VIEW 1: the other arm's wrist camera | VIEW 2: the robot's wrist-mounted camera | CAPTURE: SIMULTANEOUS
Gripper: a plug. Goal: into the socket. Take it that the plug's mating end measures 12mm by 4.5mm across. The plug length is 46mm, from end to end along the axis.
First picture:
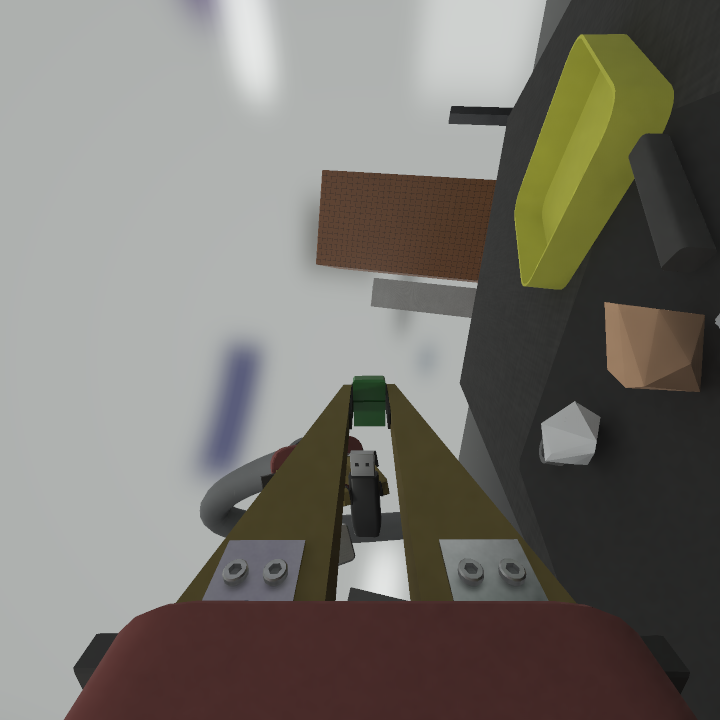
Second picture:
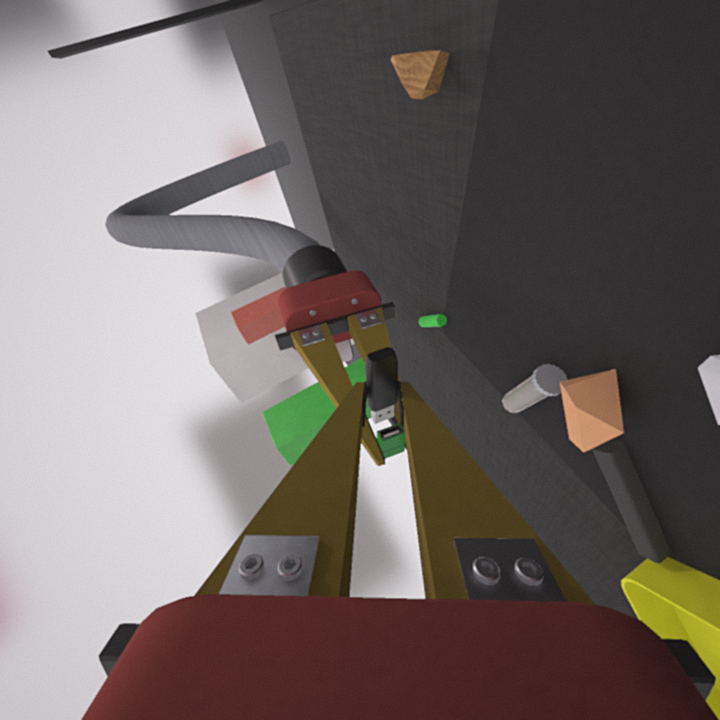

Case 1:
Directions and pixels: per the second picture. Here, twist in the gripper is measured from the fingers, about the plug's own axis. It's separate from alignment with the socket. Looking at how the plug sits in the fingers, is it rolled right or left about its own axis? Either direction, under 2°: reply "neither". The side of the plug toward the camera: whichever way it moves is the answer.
right

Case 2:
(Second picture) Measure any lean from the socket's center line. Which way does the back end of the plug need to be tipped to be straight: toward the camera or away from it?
The back end needs to be tipped toward the camera.

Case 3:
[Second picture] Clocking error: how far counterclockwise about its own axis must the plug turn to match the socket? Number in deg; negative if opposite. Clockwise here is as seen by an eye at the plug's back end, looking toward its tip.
-6
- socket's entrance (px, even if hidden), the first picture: (369, 423)
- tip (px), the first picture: (361, 452)
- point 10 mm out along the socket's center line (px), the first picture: (370, 441)
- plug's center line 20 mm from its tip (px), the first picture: (364, 488)
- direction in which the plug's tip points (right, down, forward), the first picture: [-0.07, -0.98, -0.17]
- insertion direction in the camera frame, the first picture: [-0.02, -0.96, -0.28]
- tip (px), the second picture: (382, 417)
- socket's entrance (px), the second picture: (390, 431)
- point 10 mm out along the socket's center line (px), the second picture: (390, 422)
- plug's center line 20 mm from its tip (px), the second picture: (382, 392)
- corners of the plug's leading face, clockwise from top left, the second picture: (371, 419), (390, 411), (394, 416), (375, 424)
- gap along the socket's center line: 15.5 mm
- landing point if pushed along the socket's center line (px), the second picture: (383, 432)
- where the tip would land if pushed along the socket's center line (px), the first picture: (361, 424)

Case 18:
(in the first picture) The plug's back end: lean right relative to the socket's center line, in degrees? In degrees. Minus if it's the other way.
2

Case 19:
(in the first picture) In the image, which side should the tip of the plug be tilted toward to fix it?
Right

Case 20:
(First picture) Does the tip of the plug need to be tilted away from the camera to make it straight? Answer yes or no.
no

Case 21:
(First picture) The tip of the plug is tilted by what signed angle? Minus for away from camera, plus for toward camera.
-6°
